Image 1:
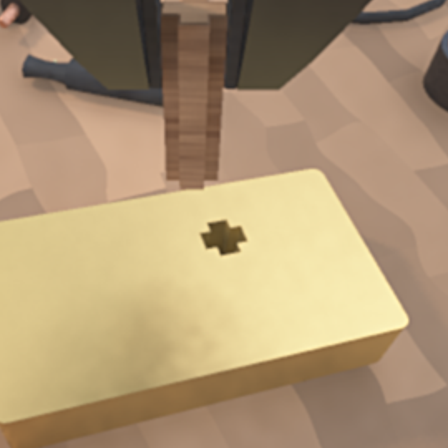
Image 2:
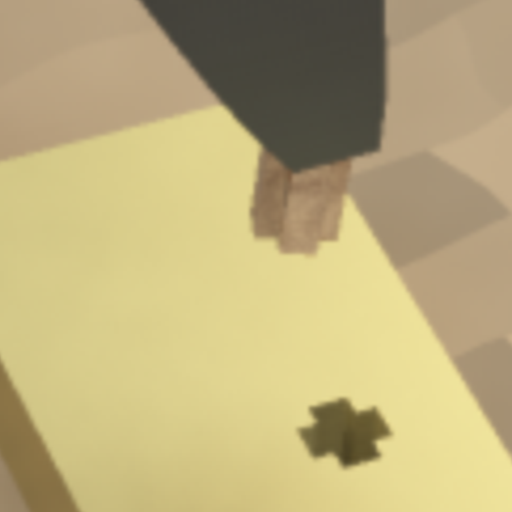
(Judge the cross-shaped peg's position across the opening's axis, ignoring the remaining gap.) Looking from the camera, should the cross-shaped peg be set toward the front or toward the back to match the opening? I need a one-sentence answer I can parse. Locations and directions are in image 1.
It should be set toward the back.

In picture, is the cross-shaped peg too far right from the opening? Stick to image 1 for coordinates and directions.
No

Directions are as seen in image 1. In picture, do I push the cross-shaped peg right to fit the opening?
Yes

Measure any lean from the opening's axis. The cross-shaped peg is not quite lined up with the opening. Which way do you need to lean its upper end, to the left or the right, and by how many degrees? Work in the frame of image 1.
To the right, 5°

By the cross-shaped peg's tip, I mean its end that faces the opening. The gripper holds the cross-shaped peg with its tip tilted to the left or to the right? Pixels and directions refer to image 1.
The tip is tilted to the right.

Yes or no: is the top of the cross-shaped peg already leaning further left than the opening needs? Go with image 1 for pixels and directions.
yes

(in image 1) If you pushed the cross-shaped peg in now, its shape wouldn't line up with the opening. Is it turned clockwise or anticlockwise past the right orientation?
It's turned clockwise past it.

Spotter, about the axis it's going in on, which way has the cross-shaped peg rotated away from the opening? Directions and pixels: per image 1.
Clockwise

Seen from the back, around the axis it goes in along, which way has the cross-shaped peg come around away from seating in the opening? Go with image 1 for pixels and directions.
Clockwise

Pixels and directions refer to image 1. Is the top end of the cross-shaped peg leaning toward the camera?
No

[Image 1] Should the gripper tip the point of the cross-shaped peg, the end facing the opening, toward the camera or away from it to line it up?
Away from it
